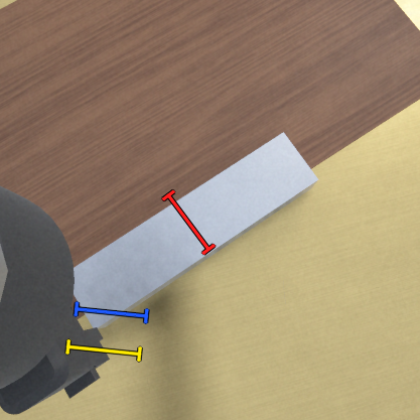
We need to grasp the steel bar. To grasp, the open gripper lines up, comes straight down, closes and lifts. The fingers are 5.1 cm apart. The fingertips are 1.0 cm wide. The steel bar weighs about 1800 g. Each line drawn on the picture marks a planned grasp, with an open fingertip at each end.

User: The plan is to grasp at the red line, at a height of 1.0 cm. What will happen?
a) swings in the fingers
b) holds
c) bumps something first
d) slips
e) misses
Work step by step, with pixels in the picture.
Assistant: Open fingertips: (168, 195) and (208, 249)
Way in: a finger hits the steel bar at (212, 245).
Answer: c
